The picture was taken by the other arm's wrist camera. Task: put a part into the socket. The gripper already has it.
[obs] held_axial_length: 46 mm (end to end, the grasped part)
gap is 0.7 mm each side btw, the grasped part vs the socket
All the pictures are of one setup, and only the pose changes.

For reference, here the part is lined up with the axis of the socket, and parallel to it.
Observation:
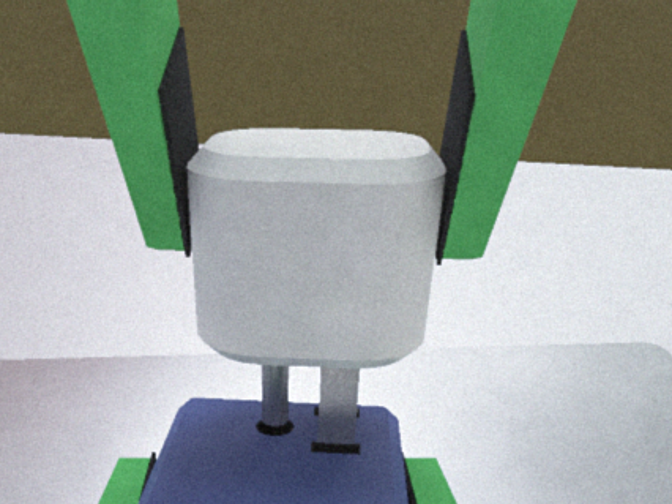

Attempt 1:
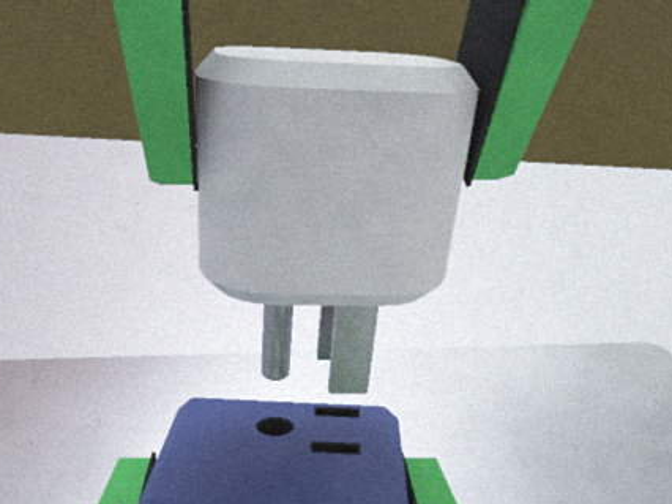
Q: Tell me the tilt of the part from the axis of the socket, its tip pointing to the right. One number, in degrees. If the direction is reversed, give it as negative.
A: -2
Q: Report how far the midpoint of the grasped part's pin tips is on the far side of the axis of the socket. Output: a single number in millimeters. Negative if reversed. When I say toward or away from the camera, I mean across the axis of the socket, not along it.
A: -3
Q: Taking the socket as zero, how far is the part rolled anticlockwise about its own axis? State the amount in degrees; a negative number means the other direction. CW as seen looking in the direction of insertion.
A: 11
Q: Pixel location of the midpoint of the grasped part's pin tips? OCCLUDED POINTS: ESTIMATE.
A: (310, 375)
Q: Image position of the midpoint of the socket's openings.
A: (307, 427)

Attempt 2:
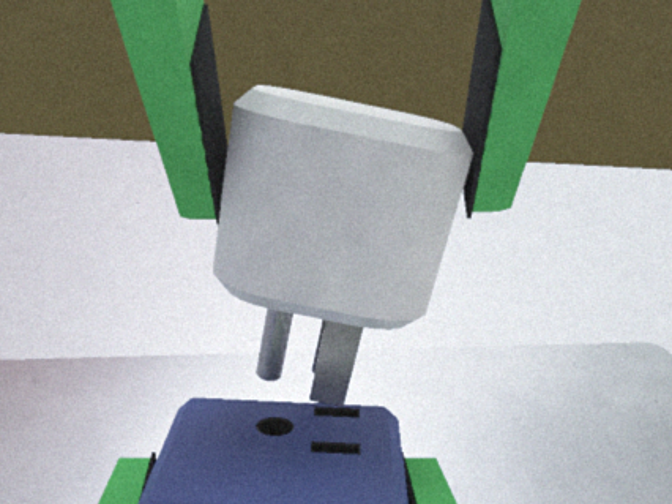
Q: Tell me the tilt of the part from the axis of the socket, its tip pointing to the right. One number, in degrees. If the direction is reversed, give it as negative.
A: -10
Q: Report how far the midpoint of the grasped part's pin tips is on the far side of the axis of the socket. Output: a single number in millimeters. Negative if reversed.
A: 7
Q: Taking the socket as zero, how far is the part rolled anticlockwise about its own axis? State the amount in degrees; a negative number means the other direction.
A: 0
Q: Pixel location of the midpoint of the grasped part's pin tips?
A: (299, 383)
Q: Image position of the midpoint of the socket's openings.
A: (307, 427)

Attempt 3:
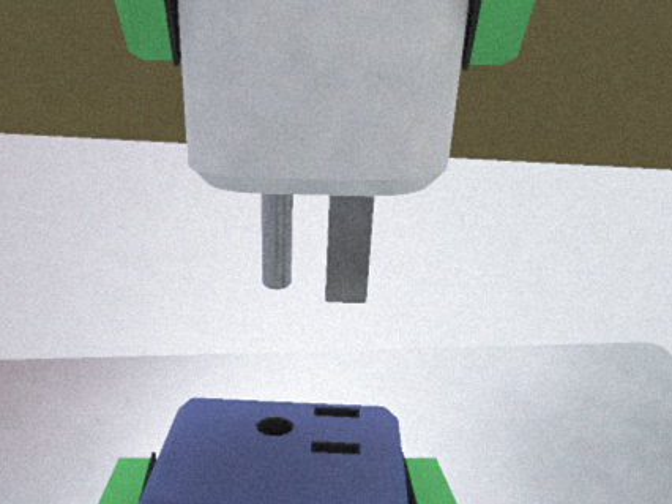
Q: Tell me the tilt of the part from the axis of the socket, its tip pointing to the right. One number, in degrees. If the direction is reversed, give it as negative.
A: 0
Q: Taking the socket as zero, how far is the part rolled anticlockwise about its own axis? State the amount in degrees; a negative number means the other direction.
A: 0
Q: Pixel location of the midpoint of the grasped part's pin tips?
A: (313, 286)
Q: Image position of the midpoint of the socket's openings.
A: (307, 427)

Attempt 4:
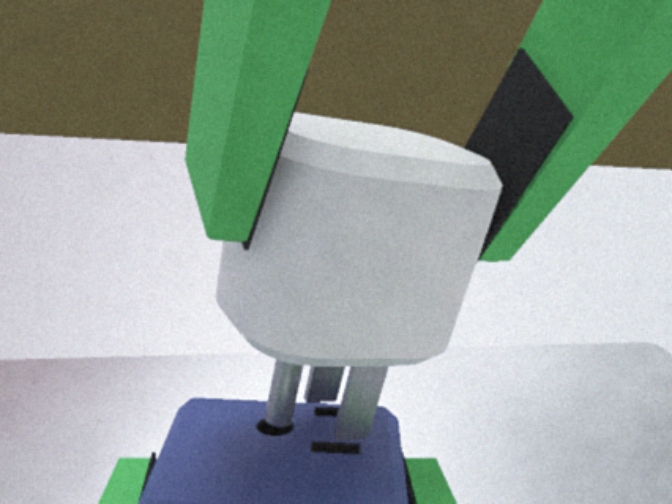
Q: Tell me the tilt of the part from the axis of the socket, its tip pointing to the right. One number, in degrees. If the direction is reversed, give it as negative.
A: -10
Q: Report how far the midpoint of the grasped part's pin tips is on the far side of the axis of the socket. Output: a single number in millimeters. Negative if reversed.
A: -2
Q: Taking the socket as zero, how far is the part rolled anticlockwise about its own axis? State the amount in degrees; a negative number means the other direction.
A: 27
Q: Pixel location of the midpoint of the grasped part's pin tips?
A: (308, 420)
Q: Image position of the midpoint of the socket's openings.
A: (307, 427)

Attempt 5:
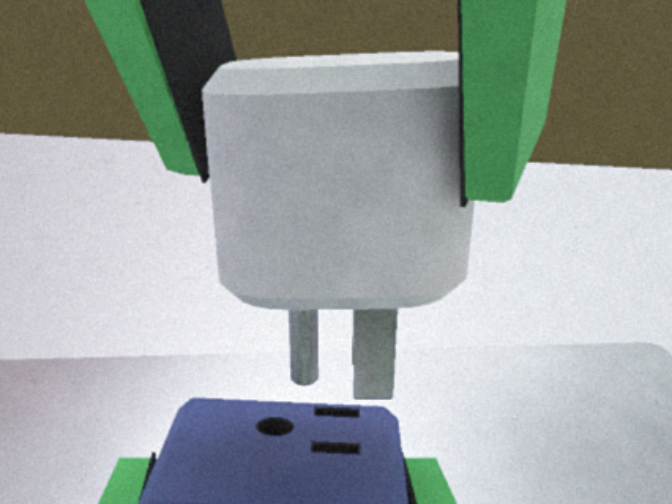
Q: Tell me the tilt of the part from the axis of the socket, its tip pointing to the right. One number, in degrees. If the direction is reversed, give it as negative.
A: 3
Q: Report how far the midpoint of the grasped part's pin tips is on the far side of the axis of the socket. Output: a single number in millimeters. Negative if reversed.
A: -4
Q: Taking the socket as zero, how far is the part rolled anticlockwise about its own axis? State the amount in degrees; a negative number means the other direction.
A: 1
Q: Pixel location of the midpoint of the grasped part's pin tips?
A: (340, 380)
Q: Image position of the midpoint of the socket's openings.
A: (307, 427)

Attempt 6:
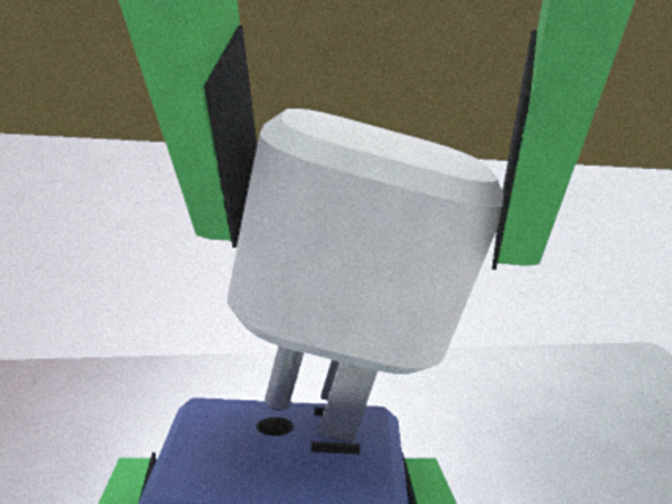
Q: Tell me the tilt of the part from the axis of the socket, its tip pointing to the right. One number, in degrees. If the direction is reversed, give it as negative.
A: -13
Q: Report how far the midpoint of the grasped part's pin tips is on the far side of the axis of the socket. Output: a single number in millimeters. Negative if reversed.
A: 2
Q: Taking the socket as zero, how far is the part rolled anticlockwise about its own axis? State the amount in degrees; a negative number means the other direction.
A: 1
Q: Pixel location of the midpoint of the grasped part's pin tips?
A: (307, 412)
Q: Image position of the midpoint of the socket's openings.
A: (307, 427)

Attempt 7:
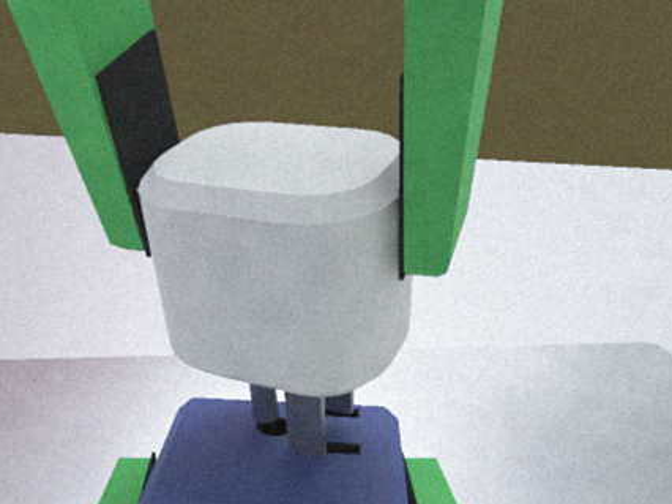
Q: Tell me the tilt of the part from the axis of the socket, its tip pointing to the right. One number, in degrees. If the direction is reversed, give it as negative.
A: 4
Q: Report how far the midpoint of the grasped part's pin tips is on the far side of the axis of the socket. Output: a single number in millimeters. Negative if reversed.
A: -1
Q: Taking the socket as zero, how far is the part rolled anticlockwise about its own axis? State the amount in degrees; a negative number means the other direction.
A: -21
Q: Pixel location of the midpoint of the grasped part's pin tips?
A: (295, 424)
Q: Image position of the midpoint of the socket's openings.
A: (307, 427)
